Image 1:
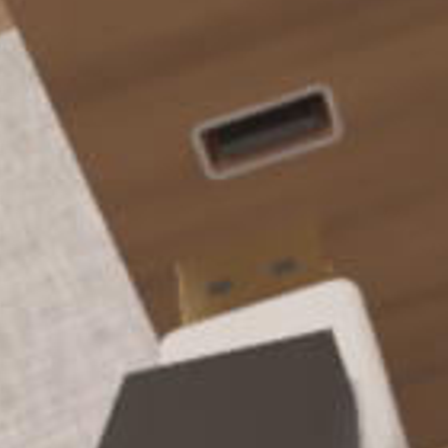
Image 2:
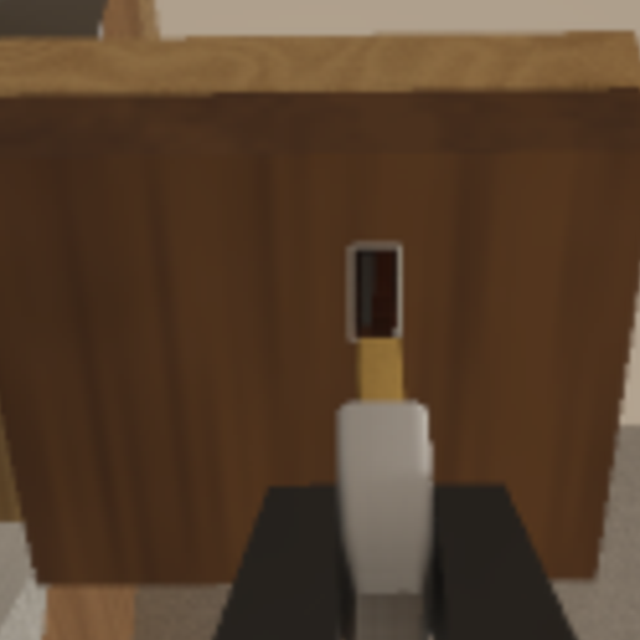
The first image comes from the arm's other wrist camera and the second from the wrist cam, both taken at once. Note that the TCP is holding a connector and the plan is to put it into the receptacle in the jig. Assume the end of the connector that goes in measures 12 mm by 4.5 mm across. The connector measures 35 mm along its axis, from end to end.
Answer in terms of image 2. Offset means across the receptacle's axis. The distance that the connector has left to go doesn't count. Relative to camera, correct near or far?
Far
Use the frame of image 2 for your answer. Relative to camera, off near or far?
Near
